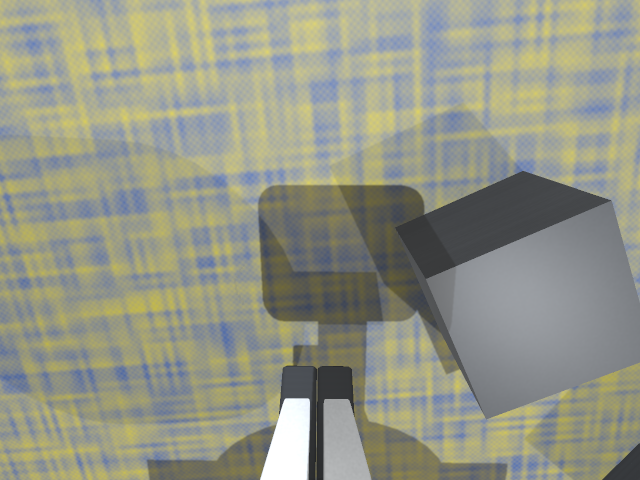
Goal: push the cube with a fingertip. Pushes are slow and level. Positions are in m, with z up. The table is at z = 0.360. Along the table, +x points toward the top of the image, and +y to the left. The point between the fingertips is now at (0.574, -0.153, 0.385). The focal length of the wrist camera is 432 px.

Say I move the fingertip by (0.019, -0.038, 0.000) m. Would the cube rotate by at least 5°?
No
